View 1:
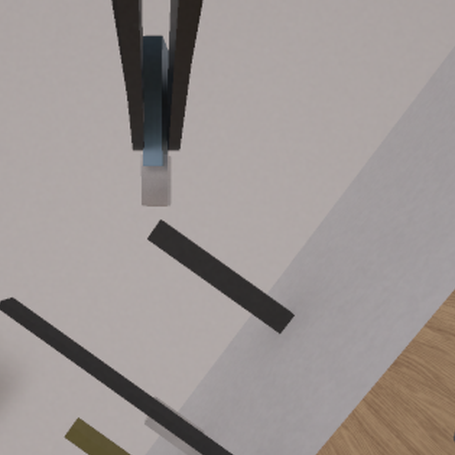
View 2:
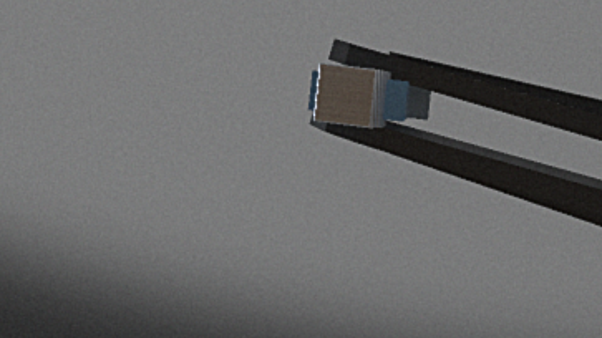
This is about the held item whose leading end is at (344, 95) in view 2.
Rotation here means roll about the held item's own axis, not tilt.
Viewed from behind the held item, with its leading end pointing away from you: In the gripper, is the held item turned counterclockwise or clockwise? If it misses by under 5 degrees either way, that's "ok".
clockwise
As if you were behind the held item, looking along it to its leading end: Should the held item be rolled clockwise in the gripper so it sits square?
no
